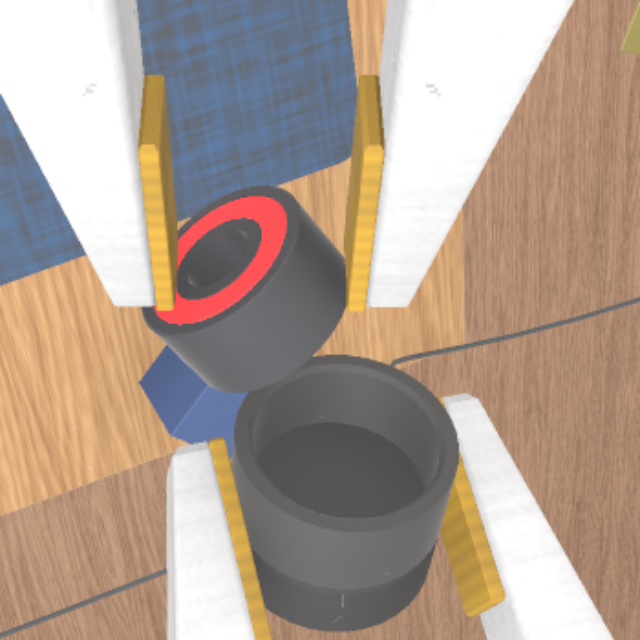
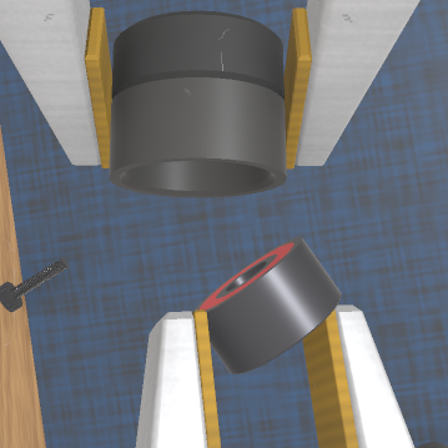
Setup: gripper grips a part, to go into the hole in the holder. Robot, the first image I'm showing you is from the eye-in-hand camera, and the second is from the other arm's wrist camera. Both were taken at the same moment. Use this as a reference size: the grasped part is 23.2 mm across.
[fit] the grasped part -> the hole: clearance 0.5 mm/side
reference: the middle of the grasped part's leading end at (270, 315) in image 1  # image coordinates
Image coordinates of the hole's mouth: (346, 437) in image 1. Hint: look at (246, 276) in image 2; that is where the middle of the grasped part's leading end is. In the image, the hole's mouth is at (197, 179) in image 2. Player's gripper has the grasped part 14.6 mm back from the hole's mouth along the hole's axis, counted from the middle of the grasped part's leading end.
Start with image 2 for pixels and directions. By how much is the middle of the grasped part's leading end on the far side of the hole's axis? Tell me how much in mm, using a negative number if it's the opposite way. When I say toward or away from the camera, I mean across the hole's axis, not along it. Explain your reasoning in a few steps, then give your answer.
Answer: Image 2: leading end at (246, 276), hole at (197, 179)
Image 1: leading end at (270, 315), hole at (346, 437)
Let g be the gap along the axis, d the offset away from image 2's camera, and s the offset to the right in image 2
s ≈ 8.0 mm
In image 2 it looks 16.3 mm out along the axis: 0.98 g + 0.22 d - 0.01 s = 16.3
In image 1 it looks 13.1 mm out along the axis: 0.64 g + 0.67 d - 0.37 s = 13.1
Solving: g = 14.4 mm, d = 10.2 mm
Answer: 10.2
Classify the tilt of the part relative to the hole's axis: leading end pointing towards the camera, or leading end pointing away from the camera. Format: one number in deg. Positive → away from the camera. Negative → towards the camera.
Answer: -14
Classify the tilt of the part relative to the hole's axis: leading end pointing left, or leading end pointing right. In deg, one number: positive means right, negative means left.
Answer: -35
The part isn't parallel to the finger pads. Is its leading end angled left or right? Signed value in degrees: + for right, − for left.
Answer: -34
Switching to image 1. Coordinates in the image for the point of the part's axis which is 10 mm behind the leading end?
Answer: (224, 265)
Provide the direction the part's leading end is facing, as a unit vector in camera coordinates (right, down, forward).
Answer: [0.56, 0.62, 0.55]
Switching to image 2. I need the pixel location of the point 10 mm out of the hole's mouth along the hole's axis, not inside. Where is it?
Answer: (197, 241)
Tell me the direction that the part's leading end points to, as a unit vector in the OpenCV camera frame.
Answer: [-0.57, -0.82, 0.05]
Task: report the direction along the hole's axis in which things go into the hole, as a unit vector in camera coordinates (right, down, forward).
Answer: [0.00, -0.96, 0.28]
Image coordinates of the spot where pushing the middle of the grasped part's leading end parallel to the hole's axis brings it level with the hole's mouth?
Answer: (245, 192)
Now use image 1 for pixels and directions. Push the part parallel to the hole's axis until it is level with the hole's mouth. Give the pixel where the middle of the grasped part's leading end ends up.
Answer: (263, 393)
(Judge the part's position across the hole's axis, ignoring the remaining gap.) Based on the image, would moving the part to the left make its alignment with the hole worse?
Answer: Yes
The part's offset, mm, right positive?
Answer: -11.4 mm
